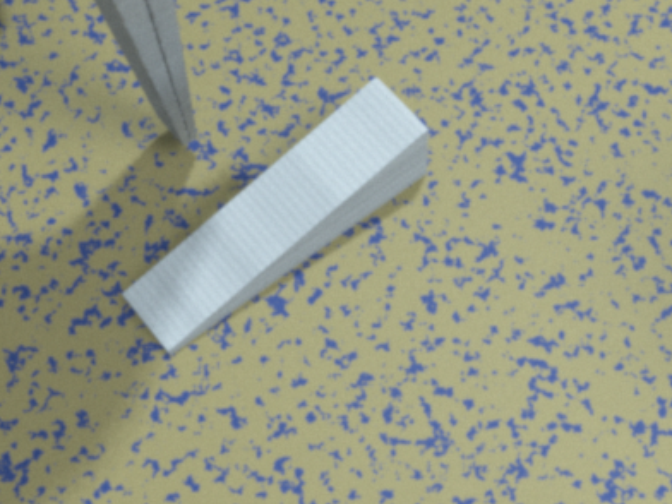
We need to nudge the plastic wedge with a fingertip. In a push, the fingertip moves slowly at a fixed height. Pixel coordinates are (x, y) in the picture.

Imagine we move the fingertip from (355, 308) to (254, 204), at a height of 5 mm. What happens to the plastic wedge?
It slides, and turns clockwise by about 40° (seen from above).
